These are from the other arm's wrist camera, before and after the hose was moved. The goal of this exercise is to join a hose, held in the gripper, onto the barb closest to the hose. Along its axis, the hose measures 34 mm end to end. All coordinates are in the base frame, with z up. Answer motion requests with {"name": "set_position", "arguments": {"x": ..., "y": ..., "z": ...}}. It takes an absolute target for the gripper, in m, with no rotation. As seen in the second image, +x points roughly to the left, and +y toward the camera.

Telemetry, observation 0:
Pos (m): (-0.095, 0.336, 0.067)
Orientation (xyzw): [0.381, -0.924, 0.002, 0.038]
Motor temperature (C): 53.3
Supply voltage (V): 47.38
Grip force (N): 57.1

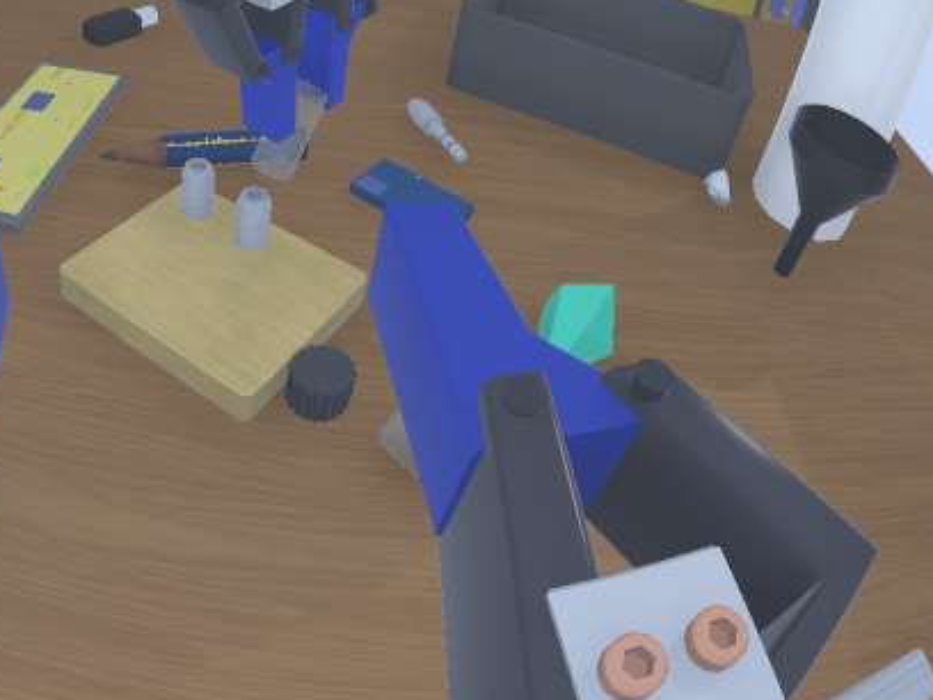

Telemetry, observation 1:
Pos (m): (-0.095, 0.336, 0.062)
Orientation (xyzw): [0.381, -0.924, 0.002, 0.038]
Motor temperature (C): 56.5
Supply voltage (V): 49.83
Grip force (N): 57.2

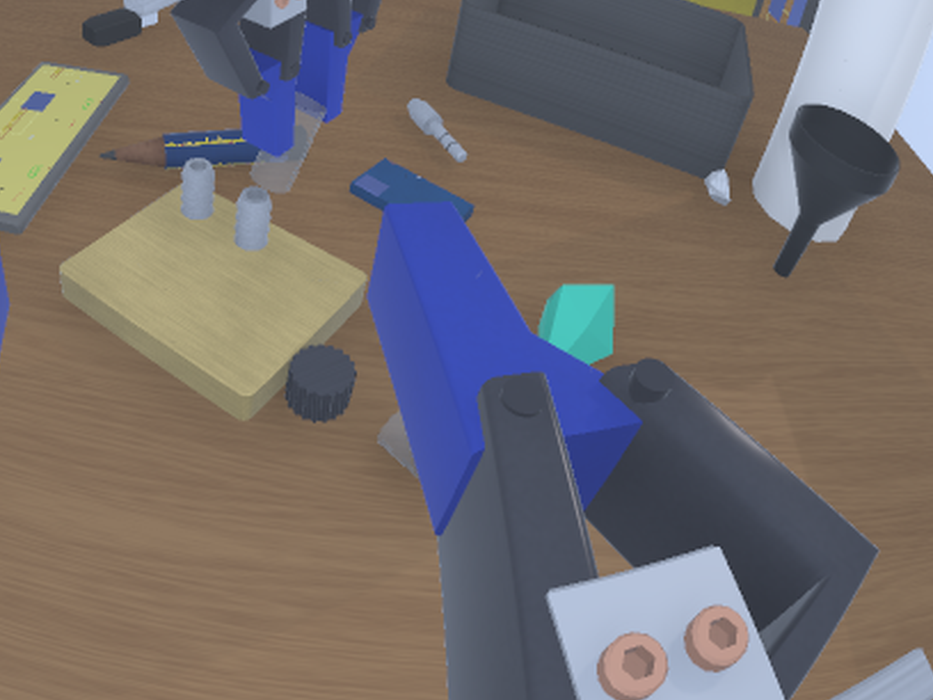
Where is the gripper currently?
(-0.095, 0.336, 0.062)
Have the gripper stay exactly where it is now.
{"name": "set_position", "arguments": {"x": -0.095, "y": 0.336, "z": 0.062}}
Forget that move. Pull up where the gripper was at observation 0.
(-0.095, 0.336, 0.067)
